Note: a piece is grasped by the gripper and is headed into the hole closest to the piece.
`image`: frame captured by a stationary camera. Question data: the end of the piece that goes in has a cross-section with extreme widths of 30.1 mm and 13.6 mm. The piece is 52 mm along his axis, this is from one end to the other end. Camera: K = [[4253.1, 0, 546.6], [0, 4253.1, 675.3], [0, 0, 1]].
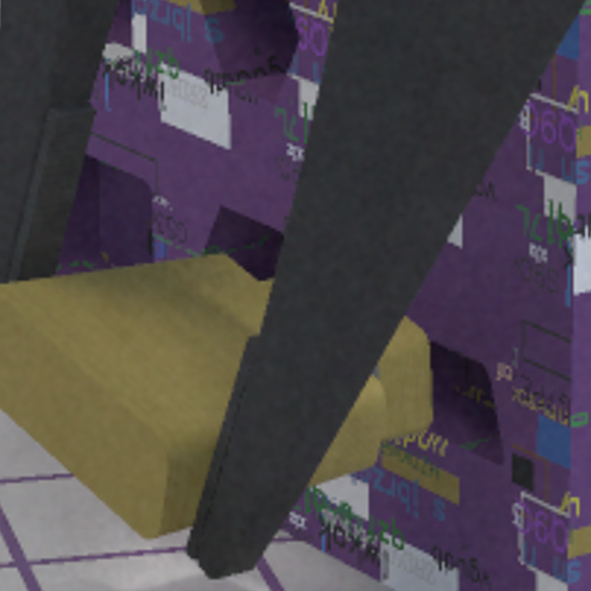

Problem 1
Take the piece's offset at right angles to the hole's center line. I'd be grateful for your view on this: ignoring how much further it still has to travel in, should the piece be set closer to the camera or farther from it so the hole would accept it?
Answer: farther

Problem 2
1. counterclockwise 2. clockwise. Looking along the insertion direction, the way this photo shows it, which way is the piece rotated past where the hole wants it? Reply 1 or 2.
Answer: 2

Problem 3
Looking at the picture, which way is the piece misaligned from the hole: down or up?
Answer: Up
